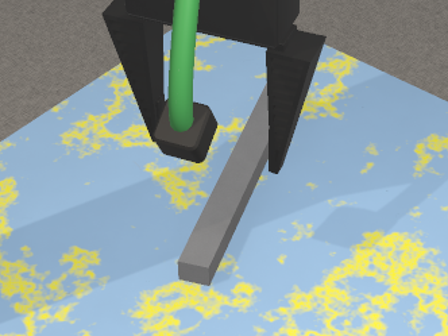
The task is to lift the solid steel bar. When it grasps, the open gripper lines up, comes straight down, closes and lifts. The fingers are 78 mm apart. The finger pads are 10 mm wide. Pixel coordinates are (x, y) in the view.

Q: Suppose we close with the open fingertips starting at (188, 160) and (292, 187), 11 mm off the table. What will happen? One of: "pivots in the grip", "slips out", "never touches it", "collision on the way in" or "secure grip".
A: secure grip
